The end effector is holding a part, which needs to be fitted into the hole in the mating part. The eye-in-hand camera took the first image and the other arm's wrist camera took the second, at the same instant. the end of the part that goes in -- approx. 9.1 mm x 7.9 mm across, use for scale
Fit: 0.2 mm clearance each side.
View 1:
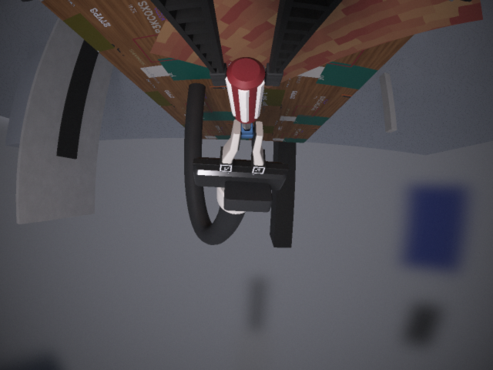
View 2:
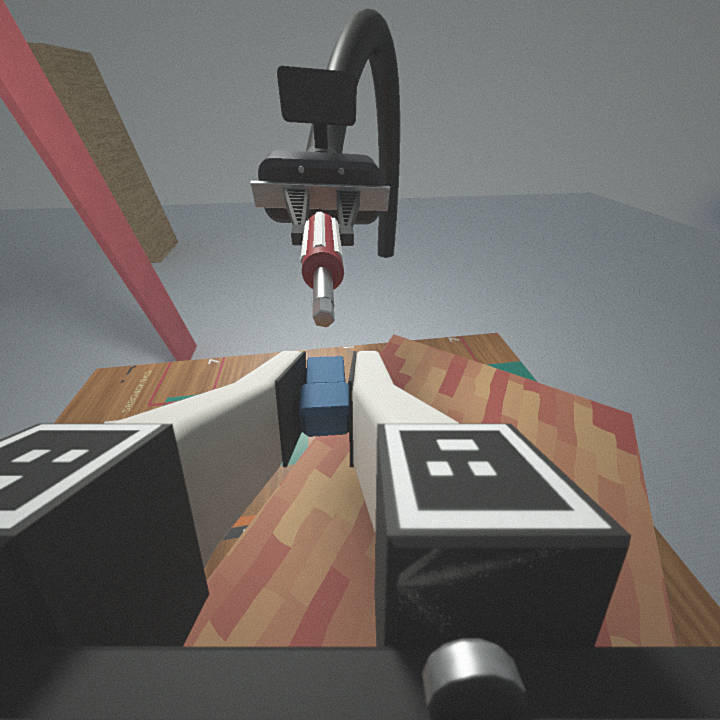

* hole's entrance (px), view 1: (247, 127)
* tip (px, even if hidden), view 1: (246, 125)
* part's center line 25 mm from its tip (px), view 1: (246, 117)
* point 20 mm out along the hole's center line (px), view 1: (247, 122)
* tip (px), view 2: (323, 319)
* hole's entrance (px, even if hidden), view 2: (326, 367)
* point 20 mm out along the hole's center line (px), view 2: (325, 332)
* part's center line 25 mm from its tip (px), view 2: (323, 288)
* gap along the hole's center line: 22.2 mm
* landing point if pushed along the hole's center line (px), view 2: (323, 357)
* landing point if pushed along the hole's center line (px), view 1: (246, 131)
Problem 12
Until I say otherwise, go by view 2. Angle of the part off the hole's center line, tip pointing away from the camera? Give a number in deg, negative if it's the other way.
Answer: 0
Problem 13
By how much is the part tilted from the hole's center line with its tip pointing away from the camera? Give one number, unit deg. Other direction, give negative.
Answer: 0
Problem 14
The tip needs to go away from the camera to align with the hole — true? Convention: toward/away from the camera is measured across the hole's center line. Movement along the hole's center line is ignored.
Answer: yes
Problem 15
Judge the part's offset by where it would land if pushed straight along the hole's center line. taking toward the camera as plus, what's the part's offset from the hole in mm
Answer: +4.6 mm
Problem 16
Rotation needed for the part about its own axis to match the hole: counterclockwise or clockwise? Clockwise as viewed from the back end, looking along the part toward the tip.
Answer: clockwise
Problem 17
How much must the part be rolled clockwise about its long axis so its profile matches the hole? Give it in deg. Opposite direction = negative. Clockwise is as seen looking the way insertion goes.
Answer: 15
